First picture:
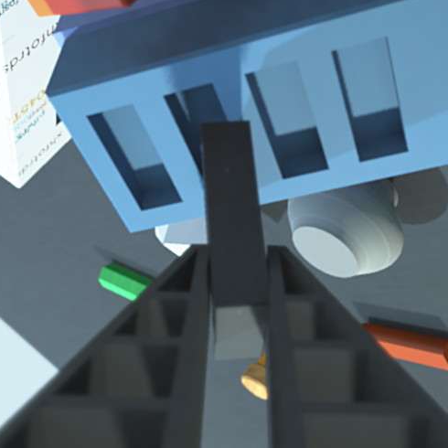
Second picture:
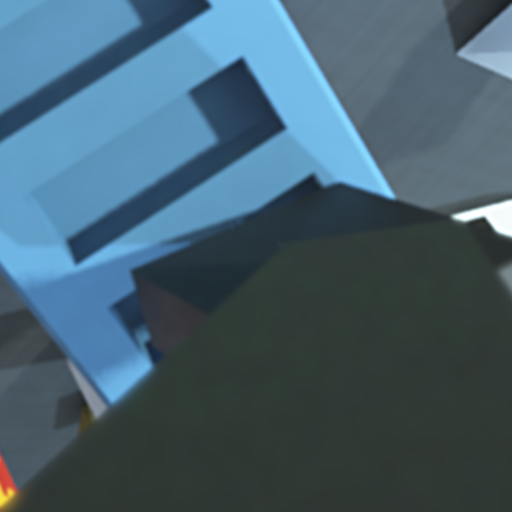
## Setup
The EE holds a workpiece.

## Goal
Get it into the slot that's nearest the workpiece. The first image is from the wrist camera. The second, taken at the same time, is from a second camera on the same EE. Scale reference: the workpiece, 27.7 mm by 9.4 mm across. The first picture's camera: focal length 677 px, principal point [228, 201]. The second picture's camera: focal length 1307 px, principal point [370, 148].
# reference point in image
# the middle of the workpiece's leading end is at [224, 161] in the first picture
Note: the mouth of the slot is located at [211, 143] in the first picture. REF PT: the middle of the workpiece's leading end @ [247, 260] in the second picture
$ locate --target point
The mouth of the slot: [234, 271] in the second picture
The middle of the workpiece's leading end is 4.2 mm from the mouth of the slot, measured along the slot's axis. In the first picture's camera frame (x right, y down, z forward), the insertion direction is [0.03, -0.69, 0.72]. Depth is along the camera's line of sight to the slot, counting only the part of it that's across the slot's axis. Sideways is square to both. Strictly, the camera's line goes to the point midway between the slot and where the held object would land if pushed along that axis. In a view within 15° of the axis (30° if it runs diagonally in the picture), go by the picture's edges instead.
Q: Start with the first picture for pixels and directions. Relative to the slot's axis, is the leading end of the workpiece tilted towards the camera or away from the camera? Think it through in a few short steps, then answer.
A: Leading end at [224, 161]
30 mm back along its center line: [236, 294]
If it were straight, that would be at [219, 271]
The difference has a component of 27.1 px away from the camera
At about 3.51 px/mm, that's 27.1 / 3.51 = 7.7 mm
Its rear end leans asin(7.7 / 30) = 15° that way, so its leading end points towards the camera
So: Towards
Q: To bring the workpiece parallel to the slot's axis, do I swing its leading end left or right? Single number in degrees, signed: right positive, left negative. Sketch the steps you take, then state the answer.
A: Leading end at [224, 161]
30 mm back along its center line: [236, 294]
If it were straight, that would be at [219, 271]
The difference has a component of 19.3 px right
At about 5.51 px/mm, that's 19.3 / 5.51 = 3.5 mm
Its rear end leans asin(3.5 / 30) = 7° that way, so its leading end points left
So: +7
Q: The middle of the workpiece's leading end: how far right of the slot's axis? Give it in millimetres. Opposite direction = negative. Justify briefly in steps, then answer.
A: Leading end at [224, 161], slot at [211, 143]
Gap along the axis ≈ 4.2 mm
Pushed straight in, it lands at [225, 148]
Its miss has a component of 14.6 px right
Scale that way ≈ 4.71 px/mm
Offset = 14.6 / 4.71 = 3.1 mm
So: +3.1
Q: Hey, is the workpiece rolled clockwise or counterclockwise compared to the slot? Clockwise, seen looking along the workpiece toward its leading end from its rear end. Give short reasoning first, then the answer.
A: Across its leading end, its midline runs from [202, 162] to [247, 159]
Matched to the slot, that would run from [203, 166] to [246, 155]
So it's rolled about 18° clockwise
So: Clockwise
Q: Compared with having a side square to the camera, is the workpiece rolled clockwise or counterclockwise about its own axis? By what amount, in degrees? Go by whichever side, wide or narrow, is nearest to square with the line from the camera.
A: Clockwise, 3 deg
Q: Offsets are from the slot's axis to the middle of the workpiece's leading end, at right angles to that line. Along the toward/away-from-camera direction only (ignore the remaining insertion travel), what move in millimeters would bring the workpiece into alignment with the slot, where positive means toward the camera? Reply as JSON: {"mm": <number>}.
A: {"mm": 1.2}
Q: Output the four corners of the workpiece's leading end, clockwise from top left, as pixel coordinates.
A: [200, 121], [249, 119], [245, 194], [203, 196]
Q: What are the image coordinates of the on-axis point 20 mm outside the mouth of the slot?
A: [206, 209]
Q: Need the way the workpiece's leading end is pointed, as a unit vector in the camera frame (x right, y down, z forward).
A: [-0.08, -0.86, 0.51]
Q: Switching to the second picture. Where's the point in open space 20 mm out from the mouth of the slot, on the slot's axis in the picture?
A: [277, 348]
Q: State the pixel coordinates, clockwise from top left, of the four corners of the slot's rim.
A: [106, 308], [314, 171], [355, 237], [154, 371]
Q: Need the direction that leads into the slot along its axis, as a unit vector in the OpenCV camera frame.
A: [-0.32, -0.32, 0.89]
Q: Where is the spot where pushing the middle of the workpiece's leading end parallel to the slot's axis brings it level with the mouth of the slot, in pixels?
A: [239, 246]
